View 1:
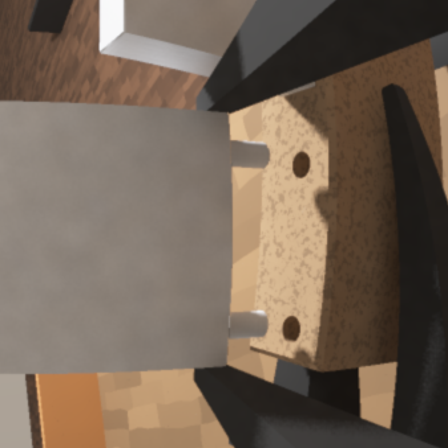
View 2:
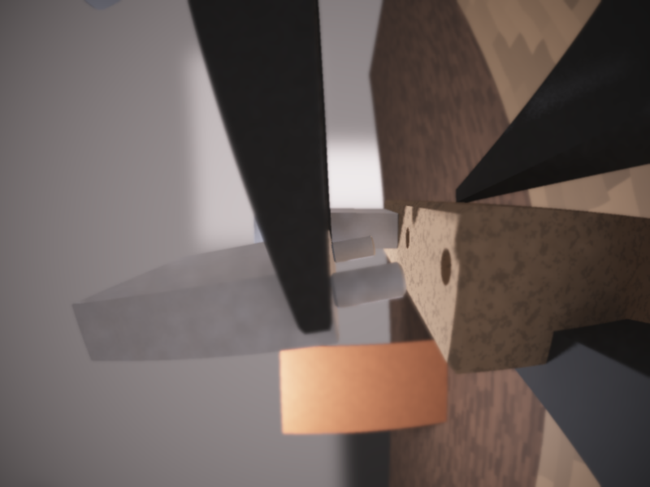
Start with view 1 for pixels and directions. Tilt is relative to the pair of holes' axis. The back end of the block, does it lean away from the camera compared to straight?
Yes

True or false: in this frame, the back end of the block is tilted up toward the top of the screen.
False

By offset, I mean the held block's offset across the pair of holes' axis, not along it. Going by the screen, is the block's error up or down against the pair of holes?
The error is up on the screen.

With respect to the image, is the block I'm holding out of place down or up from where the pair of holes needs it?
up

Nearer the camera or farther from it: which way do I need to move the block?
Nearer the camera.

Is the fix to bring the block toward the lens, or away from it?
Toward the lens, 2.7 mm.
